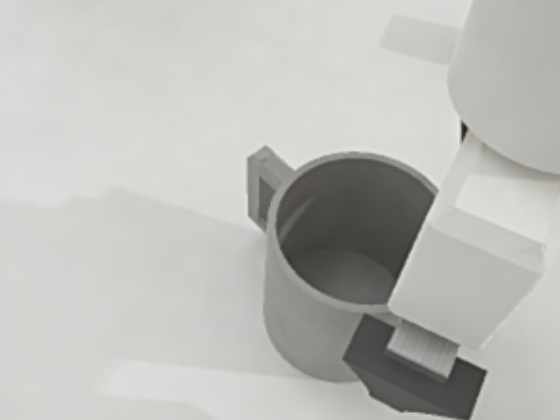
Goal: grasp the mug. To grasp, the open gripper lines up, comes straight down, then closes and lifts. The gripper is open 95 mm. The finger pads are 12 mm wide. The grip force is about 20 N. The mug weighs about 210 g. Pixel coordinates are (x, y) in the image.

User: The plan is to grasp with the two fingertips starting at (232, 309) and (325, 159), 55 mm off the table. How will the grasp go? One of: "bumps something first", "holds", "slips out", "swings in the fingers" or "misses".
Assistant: holds
